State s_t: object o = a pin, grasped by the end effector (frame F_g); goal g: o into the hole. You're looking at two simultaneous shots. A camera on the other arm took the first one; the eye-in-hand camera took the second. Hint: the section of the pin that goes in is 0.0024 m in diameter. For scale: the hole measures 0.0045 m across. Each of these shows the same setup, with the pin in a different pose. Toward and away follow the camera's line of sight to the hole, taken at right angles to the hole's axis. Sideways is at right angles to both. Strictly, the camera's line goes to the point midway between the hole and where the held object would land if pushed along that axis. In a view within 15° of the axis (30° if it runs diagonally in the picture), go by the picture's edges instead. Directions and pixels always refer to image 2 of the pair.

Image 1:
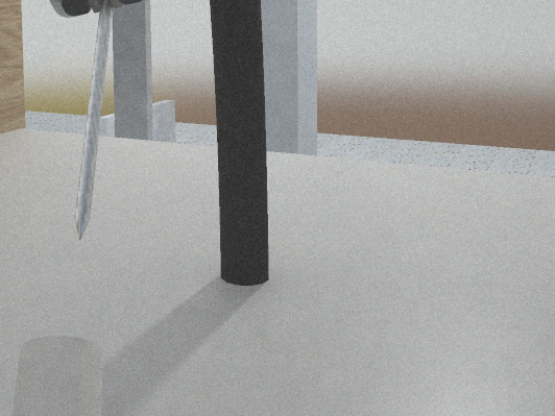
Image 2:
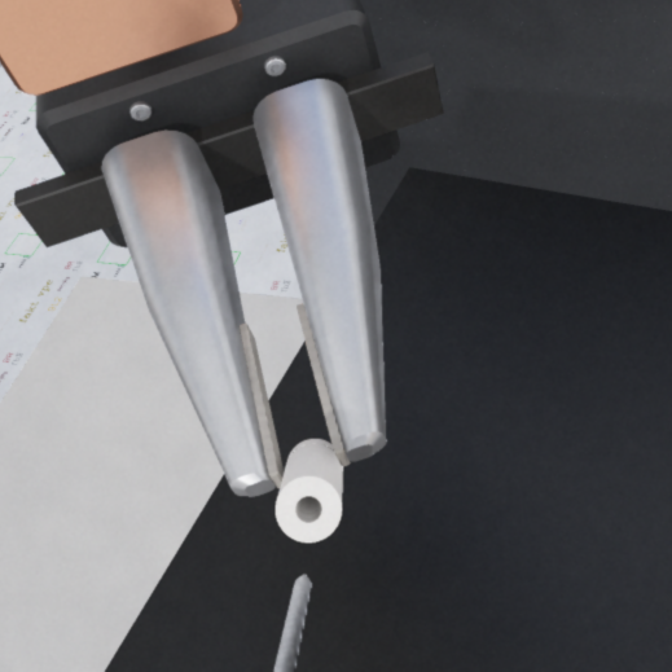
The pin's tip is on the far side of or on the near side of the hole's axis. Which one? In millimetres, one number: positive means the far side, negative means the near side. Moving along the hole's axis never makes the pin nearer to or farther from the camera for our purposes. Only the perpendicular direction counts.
3.8
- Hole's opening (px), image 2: (308, 509)
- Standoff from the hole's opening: 18.7 mm

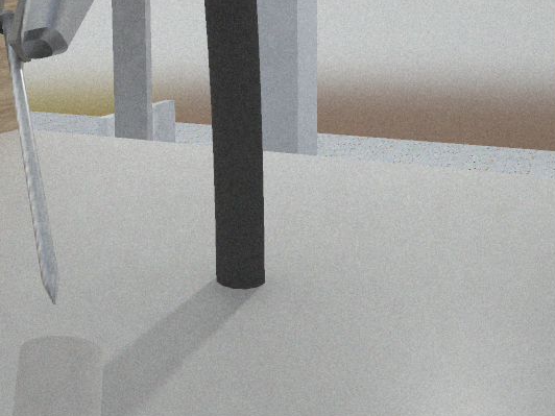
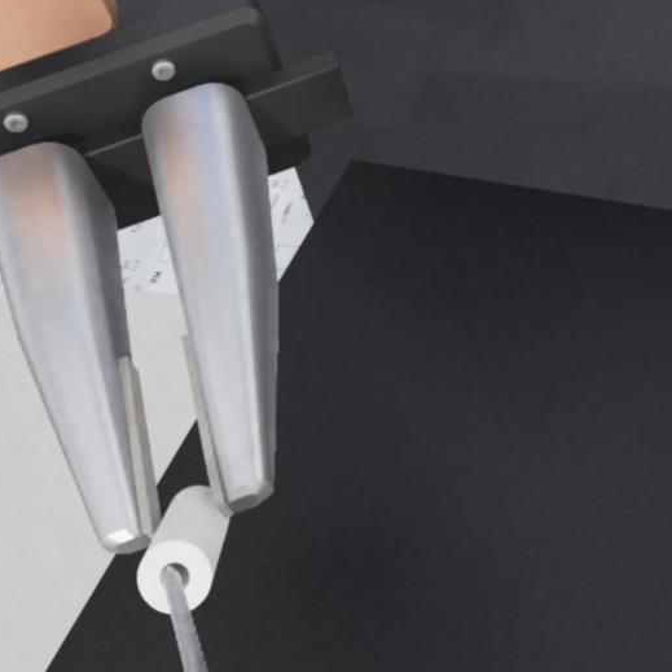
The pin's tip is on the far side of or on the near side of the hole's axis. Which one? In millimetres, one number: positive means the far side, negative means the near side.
-3.2
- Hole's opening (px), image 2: (174, 577)
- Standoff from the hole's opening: 5.1 mm

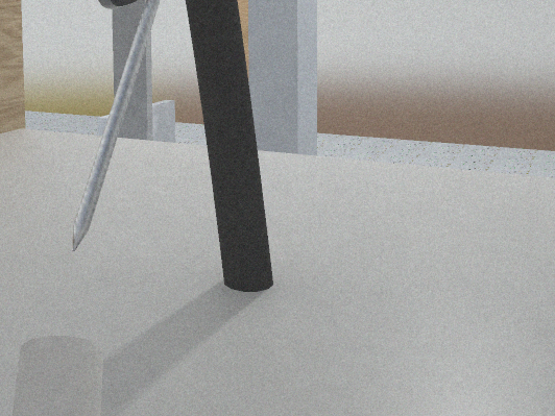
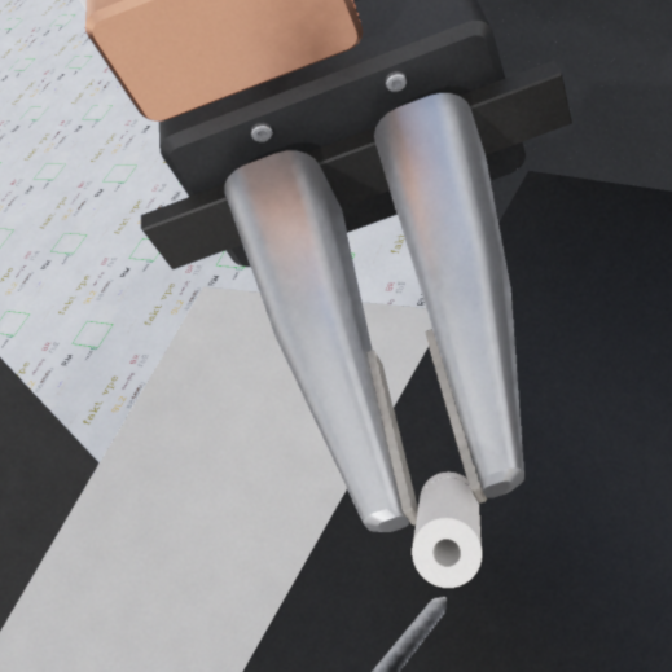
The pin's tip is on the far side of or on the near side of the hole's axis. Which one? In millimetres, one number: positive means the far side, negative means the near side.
1.0
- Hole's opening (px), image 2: (446, 552)
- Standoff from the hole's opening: 15.1 mm

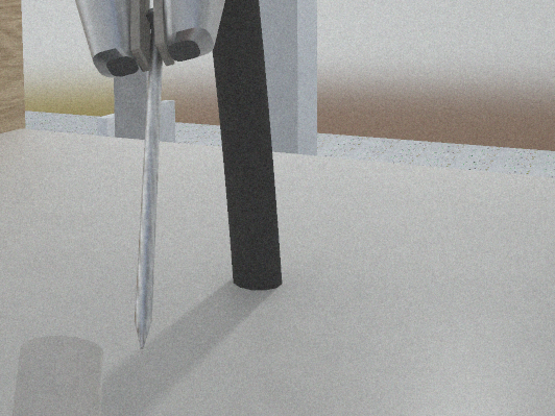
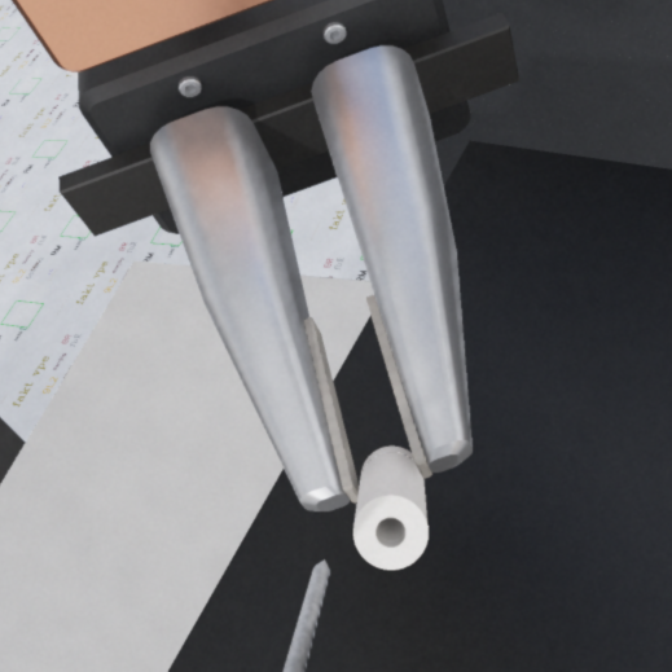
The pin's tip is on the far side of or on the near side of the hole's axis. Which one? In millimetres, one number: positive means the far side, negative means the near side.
5.2
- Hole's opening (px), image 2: (390, 532)
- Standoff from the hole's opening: 0.7 mm
